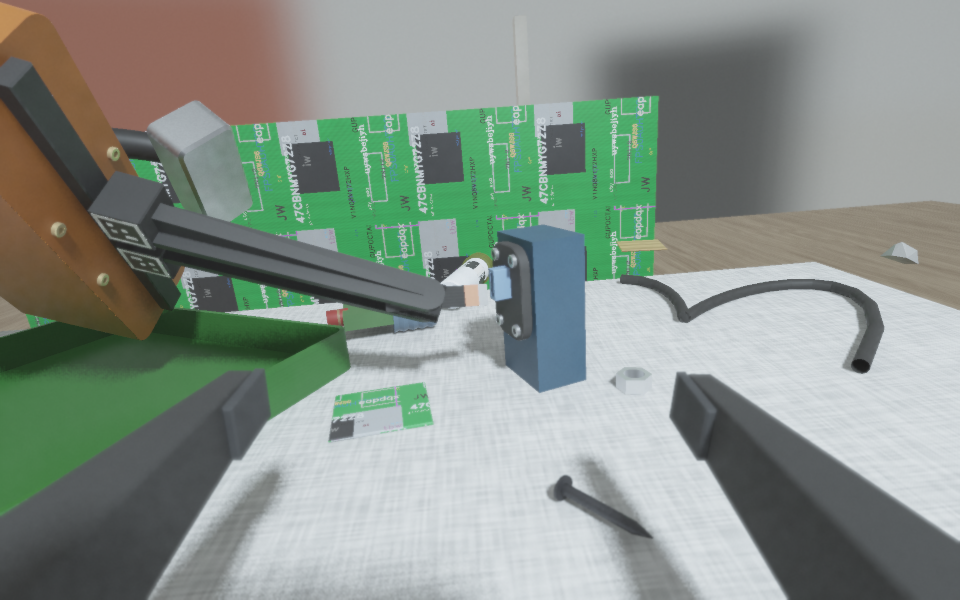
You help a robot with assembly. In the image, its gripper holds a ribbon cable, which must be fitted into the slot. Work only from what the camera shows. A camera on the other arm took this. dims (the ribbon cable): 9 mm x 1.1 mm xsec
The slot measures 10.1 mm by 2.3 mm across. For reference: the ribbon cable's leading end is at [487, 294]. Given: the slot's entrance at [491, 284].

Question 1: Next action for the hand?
Swing the ribbon cable's rear end 7° toward the bottom of the picture, pivoting on its tip. Turn it 20° clockwise, as seen from its rear end. Move the ribbon cable 3.7 mm toward the top of the picture and 1.1 mm toward the viewer. Then push it straight in.
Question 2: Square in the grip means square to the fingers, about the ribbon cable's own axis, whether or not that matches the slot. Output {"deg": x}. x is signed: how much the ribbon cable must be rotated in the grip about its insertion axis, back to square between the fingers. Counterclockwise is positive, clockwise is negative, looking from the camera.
{"deg": 22}
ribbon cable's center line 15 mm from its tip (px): [453, 296]
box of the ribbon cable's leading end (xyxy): [485, 283, 488, 305]
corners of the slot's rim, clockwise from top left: [489, 272], [492, 273], [493, 296], [491, 295]
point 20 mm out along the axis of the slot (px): [447, 293]
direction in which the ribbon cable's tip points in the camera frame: [0.93, -0.06, 0.36]
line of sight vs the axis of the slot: 68°
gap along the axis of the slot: 2.5 mm
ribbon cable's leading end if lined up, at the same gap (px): [486, 285]
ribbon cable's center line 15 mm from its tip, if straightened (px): [453, 300]
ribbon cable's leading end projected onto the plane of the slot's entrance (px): [492, 293]
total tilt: 7°
